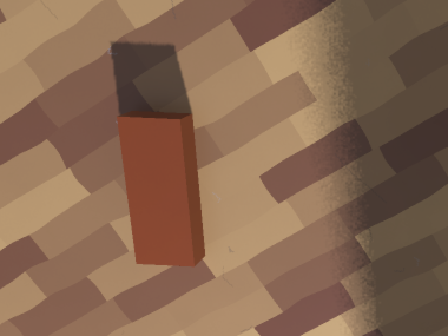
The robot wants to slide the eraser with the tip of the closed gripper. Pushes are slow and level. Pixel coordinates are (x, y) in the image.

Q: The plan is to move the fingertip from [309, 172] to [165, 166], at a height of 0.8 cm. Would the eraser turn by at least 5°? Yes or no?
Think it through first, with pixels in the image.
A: In the image, it goes mostly left.
The center of mass is at [163, 190].
The push's line passes above the center of mass.
Pushing left, above the center of mass, turns it counterclockwise.
Answer: Yes
